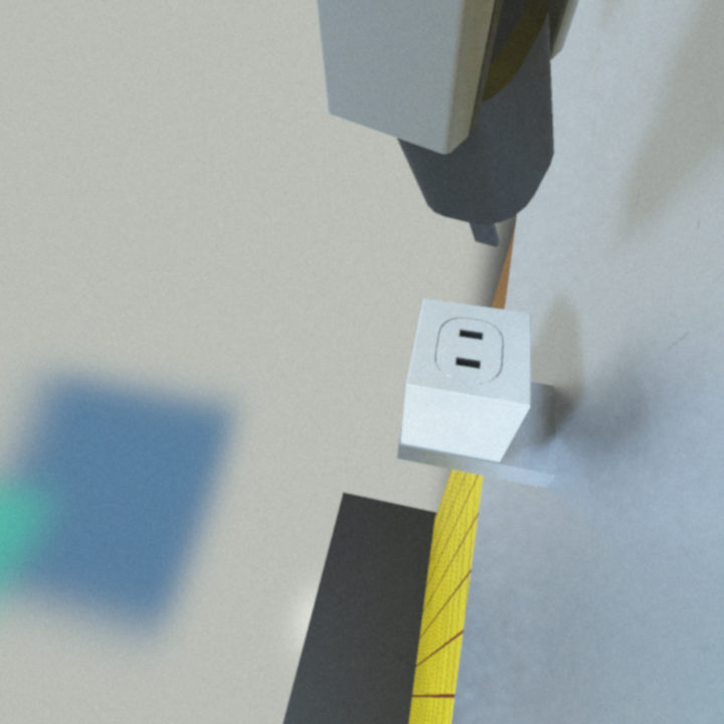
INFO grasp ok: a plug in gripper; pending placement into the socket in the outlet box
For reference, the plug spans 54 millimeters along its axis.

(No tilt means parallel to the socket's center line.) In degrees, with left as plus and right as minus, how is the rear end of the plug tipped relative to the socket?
+16°

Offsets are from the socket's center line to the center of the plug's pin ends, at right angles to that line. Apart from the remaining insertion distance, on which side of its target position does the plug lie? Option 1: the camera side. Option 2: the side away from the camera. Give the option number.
2

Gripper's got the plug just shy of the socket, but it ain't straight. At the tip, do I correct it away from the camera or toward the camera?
Toward

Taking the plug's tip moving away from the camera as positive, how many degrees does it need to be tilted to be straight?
-23°

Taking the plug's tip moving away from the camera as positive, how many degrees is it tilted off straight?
23°

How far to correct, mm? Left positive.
-1.4 mm

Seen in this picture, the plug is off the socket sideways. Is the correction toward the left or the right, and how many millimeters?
Toward the right, 1.4 mm

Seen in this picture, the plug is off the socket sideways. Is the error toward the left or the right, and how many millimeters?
Toward the left, 1.4 mm

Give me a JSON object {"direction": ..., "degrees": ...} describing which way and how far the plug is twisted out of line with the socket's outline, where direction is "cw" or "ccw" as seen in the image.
{"direction": "cw", "degrees": 22}

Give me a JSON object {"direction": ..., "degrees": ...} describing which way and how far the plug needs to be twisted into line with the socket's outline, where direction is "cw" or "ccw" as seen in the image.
{"direction": "ccw", "degrees": 22}

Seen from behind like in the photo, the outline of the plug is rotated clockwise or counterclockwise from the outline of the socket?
clockwise
